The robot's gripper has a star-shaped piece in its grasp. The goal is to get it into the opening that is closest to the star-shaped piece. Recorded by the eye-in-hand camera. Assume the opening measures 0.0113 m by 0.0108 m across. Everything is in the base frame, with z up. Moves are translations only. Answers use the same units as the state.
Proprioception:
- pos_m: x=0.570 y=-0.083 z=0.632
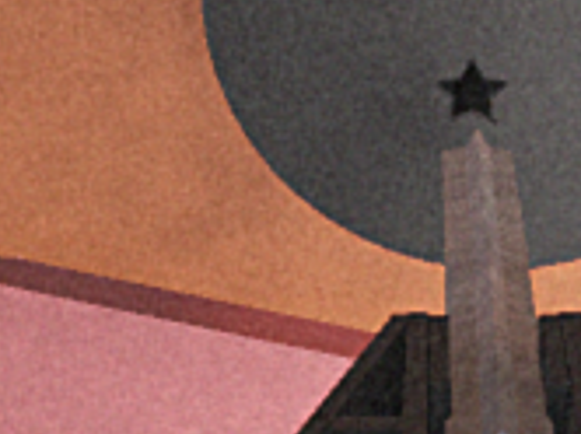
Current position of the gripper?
x=0.570 y=-0.083 z=0.632
